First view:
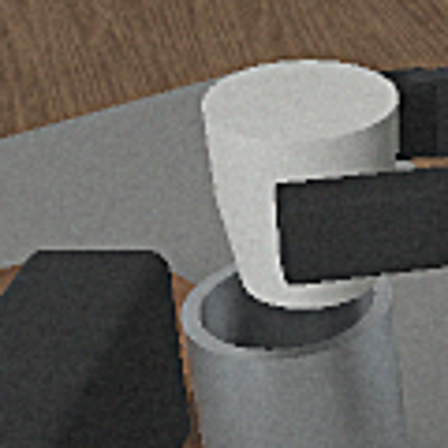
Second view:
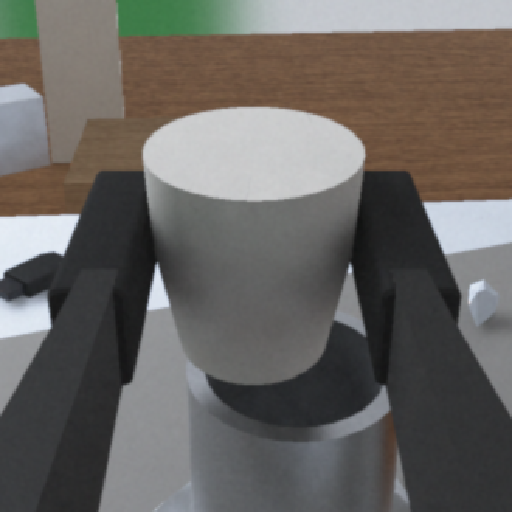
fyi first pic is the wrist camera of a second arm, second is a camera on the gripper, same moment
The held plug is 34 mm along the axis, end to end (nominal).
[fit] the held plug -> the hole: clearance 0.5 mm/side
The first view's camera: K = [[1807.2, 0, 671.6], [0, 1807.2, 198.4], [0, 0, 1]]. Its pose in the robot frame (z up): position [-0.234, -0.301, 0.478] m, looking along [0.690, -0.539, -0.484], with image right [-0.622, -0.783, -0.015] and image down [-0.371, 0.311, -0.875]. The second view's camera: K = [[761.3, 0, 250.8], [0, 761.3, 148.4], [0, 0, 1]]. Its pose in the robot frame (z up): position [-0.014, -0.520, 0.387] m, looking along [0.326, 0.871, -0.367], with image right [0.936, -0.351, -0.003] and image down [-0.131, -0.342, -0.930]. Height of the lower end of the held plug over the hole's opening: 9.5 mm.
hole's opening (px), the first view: (287, 301)
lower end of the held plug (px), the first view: (311, 272)
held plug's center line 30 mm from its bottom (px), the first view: (302, 120)
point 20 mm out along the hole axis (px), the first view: (274, 206)
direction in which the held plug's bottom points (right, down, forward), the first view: [-0.04, 0.88, 0.47]
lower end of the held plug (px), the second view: (253, 333)
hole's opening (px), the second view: (294, 363)
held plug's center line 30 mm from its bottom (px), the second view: (253, 172)
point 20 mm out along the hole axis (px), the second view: (296, 264)
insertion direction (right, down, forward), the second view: [0.00, 0.93, 0.37]
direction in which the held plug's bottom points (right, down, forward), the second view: [0.00, 0.91, 0.42]
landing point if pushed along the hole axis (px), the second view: (253, 380)
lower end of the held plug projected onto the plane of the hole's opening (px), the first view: (317, 317)
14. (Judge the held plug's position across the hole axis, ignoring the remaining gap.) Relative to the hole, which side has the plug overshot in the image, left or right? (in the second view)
Left
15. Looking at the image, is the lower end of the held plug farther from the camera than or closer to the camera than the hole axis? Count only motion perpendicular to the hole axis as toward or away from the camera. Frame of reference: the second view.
closer
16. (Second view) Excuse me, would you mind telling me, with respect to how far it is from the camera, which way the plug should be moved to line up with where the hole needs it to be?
Farther from the camera
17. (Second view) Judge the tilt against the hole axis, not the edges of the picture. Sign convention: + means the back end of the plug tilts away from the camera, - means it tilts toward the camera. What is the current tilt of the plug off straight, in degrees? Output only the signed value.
-3
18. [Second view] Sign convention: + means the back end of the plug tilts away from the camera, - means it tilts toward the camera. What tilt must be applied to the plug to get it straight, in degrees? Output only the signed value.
+3
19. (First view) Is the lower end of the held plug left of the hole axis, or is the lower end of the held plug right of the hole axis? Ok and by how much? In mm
right, 4.9 mm
